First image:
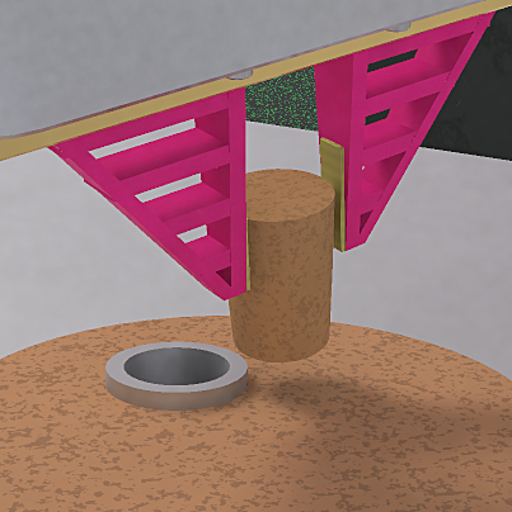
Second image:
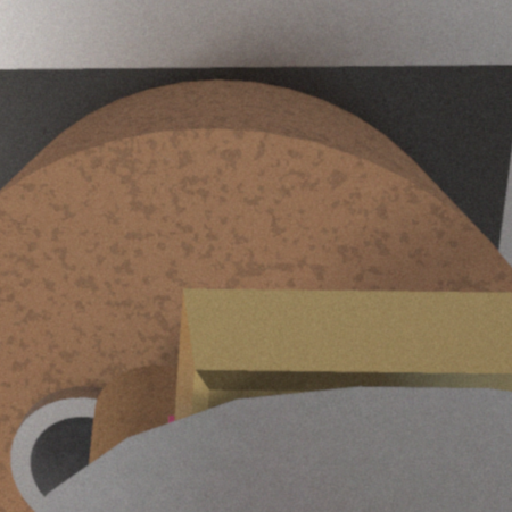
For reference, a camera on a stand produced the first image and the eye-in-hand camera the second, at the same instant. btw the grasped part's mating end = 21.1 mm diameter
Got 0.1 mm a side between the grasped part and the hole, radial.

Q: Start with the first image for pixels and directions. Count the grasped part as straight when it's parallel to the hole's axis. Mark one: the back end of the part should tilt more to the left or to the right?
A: right
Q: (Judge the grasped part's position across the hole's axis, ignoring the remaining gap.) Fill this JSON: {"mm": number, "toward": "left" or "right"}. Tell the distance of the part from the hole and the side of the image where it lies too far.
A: {"mm": 21, "toward": "right"}
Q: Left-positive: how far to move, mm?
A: 21 mm
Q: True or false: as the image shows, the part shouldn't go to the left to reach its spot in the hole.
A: False
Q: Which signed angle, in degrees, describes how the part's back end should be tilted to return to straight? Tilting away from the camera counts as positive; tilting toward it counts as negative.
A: +14°
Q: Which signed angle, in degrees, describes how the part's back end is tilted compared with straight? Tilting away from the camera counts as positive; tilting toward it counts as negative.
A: -14°
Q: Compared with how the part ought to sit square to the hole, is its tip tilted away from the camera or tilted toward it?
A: Away from the camera
